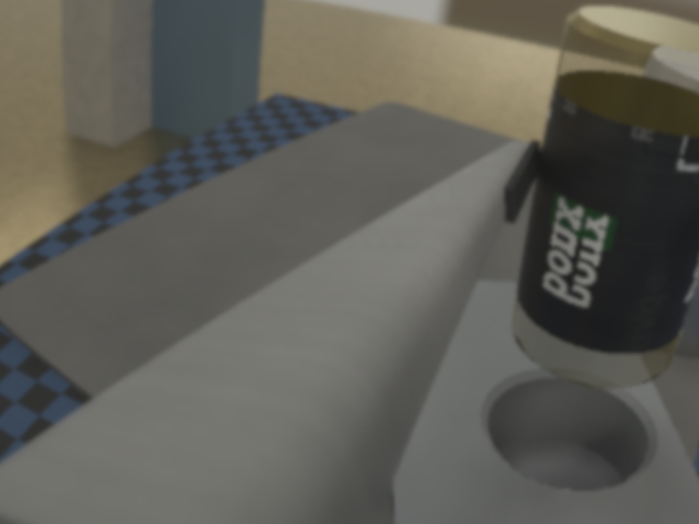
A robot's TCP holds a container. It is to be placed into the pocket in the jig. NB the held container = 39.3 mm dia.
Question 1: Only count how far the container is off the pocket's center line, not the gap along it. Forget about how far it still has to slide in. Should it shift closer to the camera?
Yes
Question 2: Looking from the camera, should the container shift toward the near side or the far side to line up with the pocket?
Near side
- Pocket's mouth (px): (570, 424)
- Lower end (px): (592, 340)
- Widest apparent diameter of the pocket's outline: 164 px
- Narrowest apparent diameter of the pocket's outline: 108 px
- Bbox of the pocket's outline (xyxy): [488, 372, 650, 484]
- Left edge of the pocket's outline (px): (490, 404)
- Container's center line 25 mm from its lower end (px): (613, 250)
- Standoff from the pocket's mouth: 26.1 mm
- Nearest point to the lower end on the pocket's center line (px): (588, 344)
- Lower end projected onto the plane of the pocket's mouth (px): (573, 419)
